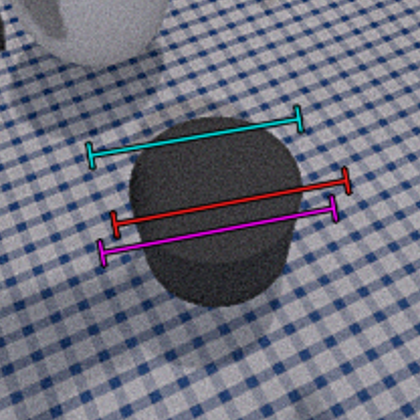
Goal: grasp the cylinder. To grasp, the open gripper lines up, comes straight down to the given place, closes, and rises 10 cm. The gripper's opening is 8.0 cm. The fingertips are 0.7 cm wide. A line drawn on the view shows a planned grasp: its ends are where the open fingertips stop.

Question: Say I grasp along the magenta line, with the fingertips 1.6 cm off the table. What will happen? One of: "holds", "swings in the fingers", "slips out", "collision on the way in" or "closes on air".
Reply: holds
